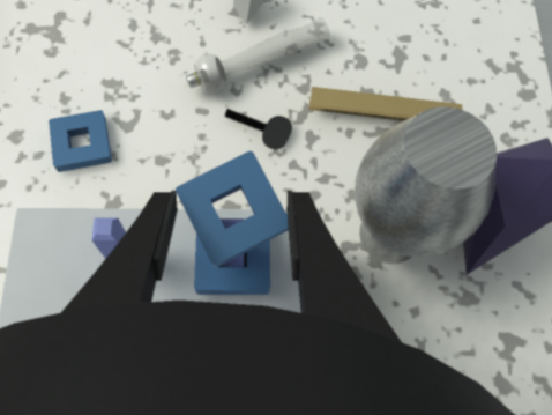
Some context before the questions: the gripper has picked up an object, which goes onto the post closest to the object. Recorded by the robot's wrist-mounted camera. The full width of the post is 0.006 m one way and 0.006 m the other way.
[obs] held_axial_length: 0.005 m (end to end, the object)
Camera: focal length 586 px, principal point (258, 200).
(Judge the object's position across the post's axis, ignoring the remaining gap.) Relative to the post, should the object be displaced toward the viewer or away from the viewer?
Toward the viewer

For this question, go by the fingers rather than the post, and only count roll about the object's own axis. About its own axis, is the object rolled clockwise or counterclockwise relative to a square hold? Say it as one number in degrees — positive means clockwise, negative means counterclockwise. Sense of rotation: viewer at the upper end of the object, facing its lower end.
-27

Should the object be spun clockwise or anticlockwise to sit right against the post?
clockwise

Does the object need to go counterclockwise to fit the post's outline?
No

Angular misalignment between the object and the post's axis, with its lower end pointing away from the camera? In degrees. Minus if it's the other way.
10

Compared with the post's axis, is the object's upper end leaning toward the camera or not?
yes

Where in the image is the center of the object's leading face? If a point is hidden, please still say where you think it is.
(233, 210)

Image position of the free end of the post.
(231, 228)

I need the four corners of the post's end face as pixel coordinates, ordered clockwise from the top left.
(224, 221), (238, 221), (238, 235), (223, 235)

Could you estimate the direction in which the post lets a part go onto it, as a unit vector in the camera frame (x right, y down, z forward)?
[-0.02, 0.39, 0.92]

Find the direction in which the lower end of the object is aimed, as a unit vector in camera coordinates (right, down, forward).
[0.00, 0.22, 0.98]

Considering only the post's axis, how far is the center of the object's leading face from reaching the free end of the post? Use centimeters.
0.26 cm

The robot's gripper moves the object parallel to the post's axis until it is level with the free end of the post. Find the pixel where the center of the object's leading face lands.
(233, 214)

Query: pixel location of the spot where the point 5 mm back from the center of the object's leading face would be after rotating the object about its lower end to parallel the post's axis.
(233, 203)
